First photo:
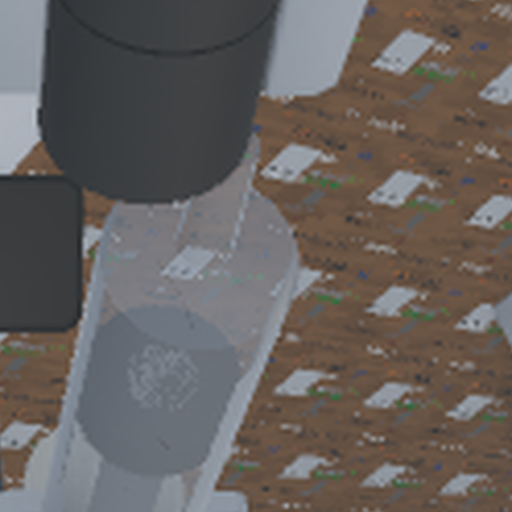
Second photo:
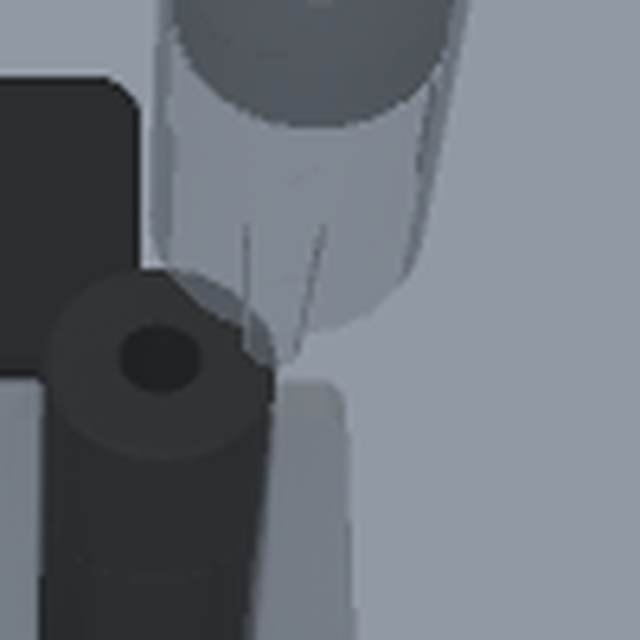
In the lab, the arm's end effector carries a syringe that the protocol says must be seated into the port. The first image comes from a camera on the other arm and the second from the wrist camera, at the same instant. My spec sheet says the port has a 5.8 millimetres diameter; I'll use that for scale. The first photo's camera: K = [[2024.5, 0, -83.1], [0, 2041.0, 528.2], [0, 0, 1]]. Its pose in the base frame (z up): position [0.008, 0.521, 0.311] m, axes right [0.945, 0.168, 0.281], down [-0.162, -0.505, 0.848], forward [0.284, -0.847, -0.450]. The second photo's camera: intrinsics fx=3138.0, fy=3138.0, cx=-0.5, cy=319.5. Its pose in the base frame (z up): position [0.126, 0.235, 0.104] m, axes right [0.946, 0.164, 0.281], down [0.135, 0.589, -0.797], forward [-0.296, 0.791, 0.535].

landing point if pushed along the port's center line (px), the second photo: (268, 368)
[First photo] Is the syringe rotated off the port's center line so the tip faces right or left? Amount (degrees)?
right, 3 degrees
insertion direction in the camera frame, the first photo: [0.00, -0.51, -0.86]
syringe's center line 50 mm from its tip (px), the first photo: (148, 417)
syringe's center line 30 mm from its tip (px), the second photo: (299, 110)
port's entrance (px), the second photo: (159, 358)
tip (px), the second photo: (271, 340)
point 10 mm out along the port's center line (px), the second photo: (166, 270)
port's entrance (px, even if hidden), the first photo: (143, 124)
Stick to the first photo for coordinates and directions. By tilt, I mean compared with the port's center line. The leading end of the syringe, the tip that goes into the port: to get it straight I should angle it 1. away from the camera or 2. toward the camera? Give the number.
1
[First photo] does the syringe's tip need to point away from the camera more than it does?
yes
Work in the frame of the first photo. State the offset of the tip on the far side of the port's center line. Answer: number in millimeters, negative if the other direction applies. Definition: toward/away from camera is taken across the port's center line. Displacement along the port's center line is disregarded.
2.3
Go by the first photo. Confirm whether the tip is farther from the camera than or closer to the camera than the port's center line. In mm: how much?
farther, 2.3 mm
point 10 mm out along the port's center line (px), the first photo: (131, 210)
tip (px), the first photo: (234, 145)
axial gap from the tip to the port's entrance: 3.2 mm
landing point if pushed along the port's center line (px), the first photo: (240, 116)
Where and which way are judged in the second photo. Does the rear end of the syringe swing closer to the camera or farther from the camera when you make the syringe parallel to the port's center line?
farther
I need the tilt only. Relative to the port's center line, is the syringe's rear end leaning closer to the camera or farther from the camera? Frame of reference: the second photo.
closer
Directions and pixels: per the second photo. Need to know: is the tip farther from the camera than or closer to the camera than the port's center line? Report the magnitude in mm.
0.0 mm
